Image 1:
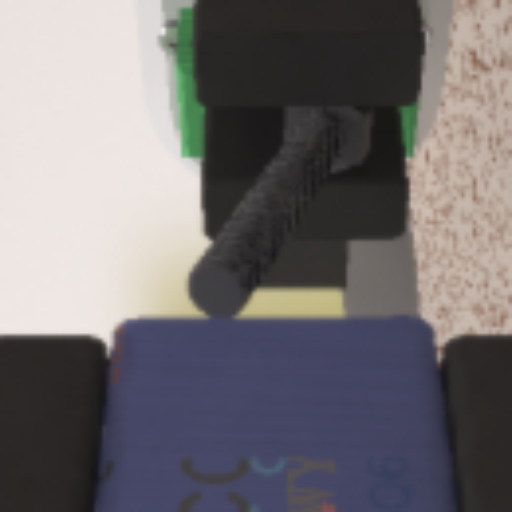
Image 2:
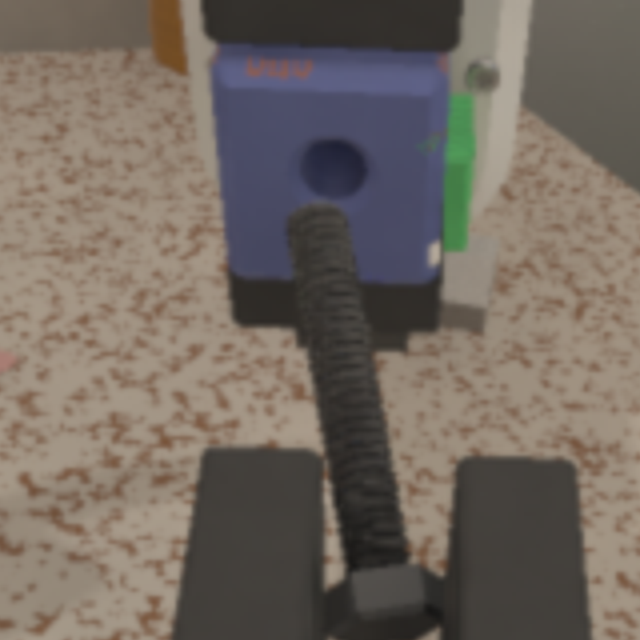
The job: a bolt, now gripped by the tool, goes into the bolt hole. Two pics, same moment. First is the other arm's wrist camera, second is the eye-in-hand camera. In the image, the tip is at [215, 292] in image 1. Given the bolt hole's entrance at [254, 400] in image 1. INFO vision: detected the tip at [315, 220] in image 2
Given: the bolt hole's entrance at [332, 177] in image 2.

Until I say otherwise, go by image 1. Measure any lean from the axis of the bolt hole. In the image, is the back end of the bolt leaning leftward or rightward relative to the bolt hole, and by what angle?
Rightward, 18.6°
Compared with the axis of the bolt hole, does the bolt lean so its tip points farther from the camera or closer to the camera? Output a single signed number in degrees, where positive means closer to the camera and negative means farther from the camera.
11.6
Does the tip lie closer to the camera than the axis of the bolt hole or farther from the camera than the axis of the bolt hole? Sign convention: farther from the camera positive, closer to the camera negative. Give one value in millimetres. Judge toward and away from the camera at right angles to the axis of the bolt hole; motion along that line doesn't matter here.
-0.7
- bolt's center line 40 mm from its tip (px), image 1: [332, 121]
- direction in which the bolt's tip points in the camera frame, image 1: [-0.30, 0.61, -0.74]
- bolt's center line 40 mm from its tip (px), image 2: [389, 628]
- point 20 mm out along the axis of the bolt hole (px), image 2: [320, 304]
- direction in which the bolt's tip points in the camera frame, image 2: [-0.17, -0.93, 0.32]
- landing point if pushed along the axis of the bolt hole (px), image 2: [323, 144]
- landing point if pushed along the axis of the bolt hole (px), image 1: [212, 394]
